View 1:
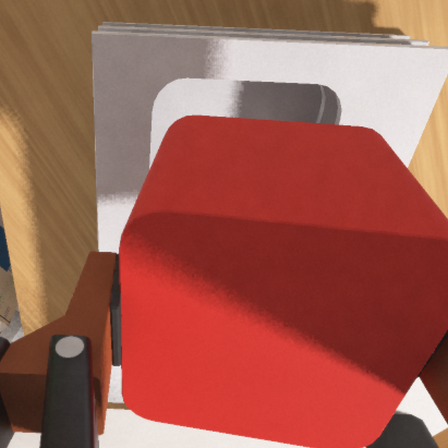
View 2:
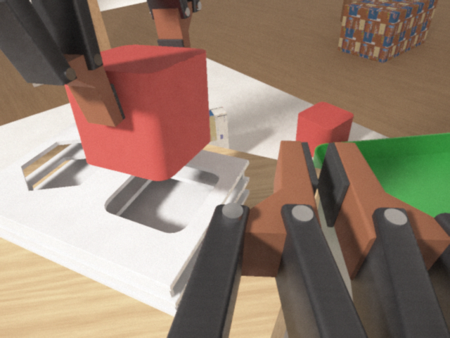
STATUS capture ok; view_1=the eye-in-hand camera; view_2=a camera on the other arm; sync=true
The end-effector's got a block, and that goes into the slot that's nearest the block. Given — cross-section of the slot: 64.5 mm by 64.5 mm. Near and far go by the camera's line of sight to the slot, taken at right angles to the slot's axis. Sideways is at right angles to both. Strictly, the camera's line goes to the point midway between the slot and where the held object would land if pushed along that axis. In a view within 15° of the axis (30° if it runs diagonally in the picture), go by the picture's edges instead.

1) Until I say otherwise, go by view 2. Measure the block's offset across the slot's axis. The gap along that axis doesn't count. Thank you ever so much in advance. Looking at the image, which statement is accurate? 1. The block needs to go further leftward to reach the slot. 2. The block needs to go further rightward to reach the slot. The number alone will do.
2
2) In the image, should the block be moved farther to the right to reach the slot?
Yes
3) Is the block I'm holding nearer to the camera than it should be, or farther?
It's nearer than it should be.
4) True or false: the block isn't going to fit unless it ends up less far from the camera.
False
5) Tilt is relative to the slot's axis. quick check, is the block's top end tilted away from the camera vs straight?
yes
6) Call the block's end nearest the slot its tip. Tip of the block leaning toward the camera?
Yes
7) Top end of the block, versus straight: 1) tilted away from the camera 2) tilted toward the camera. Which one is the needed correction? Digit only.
2
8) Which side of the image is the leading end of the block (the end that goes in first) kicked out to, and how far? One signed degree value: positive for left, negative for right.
5°
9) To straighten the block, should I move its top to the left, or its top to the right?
Top to the left
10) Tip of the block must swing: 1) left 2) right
2
